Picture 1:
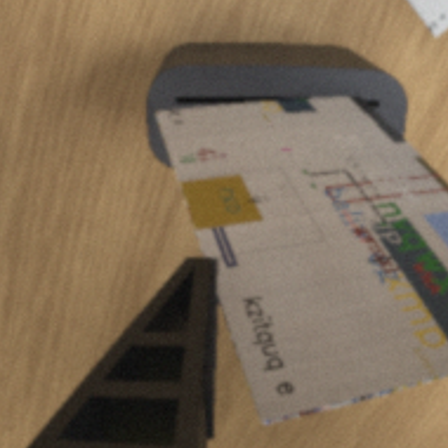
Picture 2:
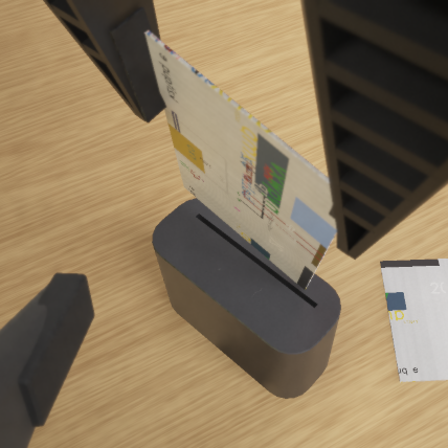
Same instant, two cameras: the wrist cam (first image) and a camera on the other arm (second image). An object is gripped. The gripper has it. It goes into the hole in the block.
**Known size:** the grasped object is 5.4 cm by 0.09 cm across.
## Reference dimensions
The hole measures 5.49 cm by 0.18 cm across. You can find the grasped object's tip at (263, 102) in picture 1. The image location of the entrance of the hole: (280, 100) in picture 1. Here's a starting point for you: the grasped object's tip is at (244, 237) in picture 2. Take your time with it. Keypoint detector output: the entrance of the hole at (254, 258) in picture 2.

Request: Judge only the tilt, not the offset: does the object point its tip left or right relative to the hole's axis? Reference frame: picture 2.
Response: left

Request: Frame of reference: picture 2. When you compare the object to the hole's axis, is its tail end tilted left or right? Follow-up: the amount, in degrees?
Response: 1.5° right

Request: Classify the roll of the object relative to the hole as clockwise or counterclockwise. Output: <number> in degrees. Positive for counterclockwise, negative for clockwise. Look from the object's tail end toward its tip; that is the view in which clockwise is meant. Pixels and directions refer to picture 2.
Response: 0.8

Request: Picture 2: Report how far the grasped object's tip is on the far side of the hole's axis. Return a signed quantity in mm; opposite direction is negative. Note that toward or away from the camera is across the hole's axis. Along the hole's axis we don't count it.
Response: 4

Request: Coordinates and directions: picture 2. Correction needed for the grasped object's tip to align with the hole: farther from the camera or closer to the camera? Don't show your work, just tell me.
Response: closer

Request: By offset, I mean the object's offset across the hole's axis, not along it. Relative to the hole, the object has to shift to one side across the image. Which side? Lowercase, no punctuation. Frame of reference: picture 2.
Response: right

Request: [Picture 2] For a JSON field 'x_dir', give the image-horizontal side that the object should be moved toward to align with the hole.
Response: right

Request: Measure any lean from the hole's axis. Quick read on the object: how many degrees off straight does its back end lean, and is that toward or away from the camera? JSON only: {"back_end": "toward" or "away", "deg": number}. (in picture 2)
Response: {"back_end": "toward", "deg": 16.7}
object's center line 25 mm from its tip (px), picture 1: (298, 151)
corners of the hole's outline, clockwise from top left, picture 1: (178, 97), (378, 100), (377, 107), (178, 103)
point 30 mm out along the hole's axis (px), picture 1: (297, 133)
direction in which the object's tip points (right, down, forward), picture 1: [-0.26, -0.64, 0.72]
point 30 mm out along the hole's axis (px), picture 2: (252, 207)
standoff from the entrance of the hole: 7 mm
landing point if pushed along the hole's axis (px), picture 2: (244, 248)
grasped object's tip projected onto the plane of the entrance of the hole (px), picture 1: (260, 96)
